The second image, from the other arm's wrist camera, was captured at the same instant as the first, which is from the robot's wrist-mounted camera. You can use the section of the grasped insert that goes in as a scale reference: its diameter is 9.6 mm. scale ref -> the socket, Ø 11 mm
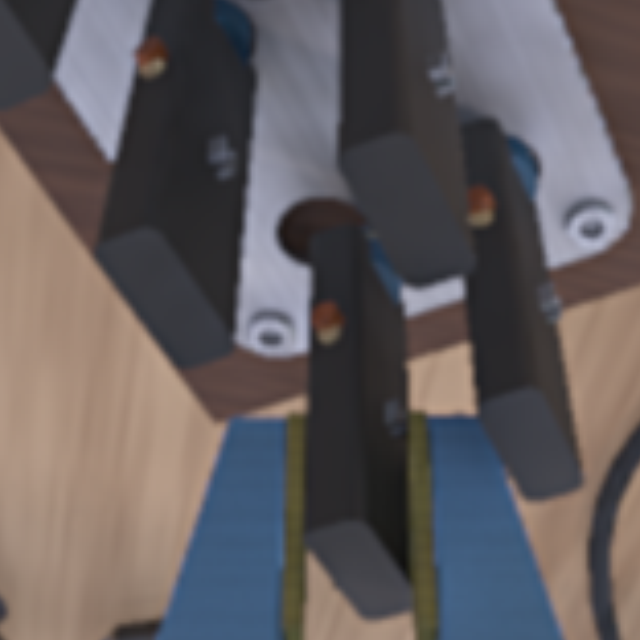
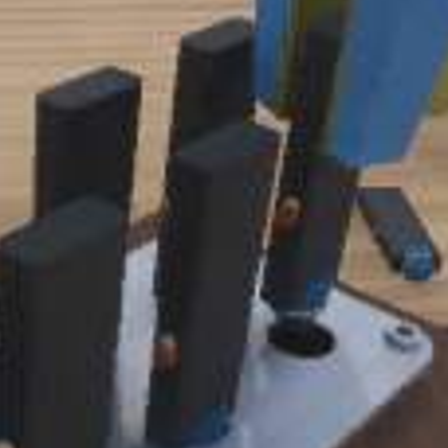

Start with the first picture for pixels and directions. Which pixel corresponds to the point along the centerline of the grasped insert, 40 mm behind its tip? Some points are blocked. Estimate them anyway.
[362, 502]
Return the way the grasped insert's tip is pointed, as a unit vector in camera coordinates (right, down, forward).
[0.00, -0.68, 0.74]
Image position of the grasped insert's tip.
[358, 240]
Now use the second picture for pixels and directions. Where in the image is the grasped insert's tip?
[292, 321]
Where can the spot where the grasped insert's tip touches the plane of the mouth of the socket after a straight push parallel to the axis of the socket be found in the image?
[291, 322]
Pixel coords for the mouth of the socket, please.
[301, 337]
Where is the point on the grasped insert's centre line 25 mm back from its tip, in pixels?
[320, 179]
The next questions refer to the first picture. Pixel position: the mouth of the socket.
[321, 233]
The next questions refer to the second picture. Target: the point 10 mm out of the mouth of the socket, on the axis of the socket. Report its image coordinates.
[312, 283]
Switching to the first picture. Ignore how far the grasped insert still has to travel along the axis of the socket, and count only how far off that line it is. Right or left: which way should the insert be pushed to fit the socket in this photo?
It should be pushed to the left.
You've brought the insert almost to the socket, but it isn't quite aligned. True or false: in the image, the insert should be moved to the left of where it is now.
True
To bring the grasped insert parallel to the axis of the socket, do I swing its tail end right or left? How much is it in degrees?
0°
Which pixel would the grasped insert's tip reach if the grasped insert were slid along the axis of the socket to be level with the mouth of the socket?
[358, 240]
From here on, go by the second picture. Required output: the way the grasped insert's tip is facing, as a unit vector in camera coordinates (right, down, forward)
[-0.09, 0.80, 0.60]
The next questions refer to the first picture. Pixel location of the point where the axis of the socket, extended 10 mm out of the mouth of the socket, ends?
[321, 289]
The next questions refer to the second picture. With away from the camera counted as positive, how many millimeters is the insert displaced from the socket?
3.9 mm
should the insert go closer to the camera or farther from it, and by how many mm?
closer to the camera, 3.9 mm
